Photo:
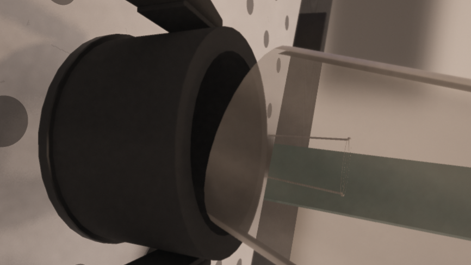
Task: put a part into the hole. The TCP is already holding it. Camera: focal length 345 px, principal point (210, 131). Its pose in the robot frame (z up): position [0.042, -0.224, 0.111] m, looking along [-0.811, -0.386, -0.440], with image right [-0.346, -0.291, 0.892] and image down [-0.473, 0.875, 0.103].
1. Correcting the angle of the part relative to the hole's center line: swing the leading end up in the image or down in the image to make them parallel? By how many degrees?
down, 19 deg

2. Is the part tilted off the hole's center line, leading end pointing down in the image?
no

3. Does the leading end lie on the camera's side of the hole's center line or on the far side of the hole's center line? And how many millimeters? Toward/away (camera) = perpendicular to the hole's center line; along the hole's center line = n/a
camera's side, 5 mm

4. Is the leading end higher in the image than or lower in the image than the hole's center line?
higher

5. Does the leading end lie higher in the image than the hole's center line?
yes

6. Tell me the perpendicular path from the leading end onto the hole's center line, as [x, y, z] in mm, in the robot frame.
[-5.3, -1.3, 0.1]

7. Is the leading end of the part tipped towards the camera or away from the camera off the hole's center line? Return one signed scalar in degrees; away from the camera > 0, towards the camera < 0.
4

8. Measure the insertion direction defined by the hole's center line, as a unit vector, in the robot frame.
[-0.03, 0.07, -1.00]

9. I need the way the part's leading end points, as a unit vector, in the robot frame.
[0.05, -0.25, -0.97]

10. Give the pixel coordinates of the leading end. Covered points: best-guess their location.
(261, 139)

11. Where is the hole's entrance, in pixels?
(234, 142)

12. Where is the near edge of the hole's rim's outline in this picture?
(190, 141)

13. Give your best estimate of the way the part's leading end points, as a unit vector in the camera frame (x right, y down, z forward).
[-0.80, -0.34, 0.49]

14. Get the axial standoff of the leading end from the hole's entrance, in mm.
9 mm
